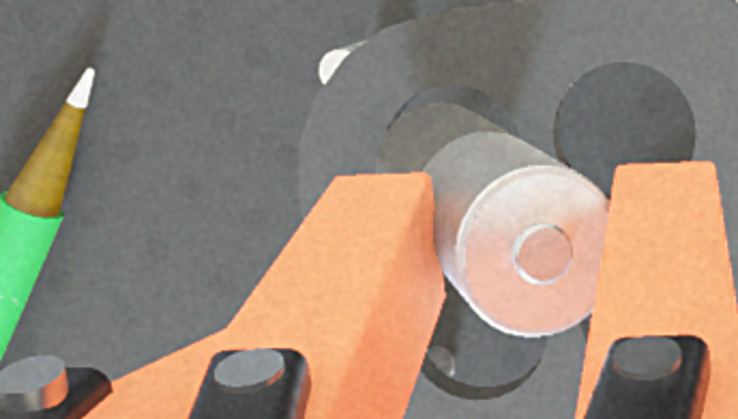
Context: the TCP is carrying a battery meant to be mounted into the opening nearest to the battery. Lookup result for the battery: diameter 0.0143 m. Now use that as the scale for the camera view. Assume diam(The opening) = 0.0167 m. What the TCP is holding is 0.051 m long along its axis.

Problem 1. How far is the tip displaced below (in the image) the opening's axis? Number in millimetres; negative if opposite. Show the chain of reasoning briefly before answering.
Tip at (437, 164), opening at (452, 156)
Gap along the axis ≈ 3.6 mm
Pushed straight in, it lands at (444, 159)
Its miss has a component of 3.0 px down in the image
Scale that way ≈ 8.55 px/mm
Offset = 3.0 / 8.55 = 0.4 mm
Answer: +0.4
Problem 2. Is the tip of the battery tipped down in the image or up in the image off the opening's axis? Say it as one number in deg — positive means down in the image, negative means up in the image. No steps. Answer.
+1
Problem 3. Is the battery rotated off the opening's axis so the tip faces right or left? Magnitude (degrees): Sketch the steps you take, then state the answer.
Tip at (437, 164)
50 mm back along its center line: (541, 251)
If it were straight, that would be at (310, 266)
The difference has a component of 220.9 px right
At about 11.95 px/mm, that's 220.9 / 11.95 = 18.5 mm
Its tail end leans asin(18.5 / 50) = 22° that way, so its tip points left
Answer: 22° left
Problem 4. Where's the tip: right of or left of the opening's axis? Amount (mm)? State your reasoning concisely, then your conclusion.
Tip at (437, 164), opening at (452, 156)
Gap along the axis ≈ 3.6 mm
Pushed straight in, it lands at (444, 159)
Its miss has a component of 8.0 px left
Scale that way ≈ 8.47 px/mm
Offset = 8.0 / 8.47 = 0.9 mm
Answer: 0.9 mm left
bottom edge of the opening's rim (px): (452, 227)
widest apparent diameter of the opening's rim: 143 px
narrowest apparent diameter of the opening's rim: 140 px
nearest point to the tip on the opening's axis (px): (446, 161)
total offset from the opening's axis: 1.0 mm
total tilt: 22°
